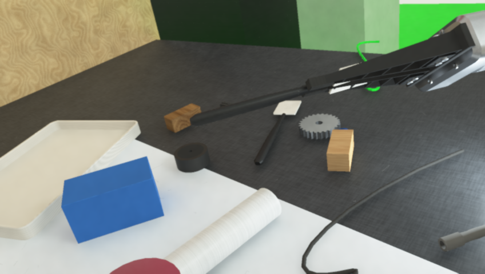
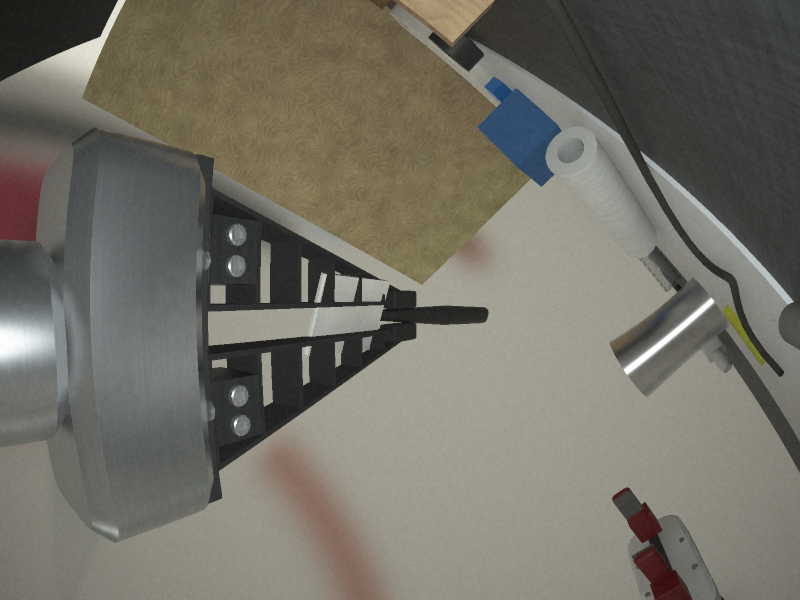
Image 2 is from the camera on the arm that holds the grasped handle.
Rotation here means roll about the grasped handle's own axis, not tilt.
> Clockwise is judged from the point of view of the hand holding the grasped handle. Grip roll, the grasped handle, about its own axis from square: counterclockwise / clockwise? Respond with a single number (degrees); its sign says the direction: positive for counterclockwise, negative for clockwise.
-16

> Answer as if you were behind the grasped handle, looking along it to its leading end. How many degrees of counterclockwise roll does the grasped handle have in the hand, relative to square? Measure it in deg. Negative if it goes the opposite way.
-16

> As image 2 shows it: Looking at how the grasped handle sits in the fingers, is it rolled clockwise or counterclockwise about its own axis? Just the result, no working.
clockwise
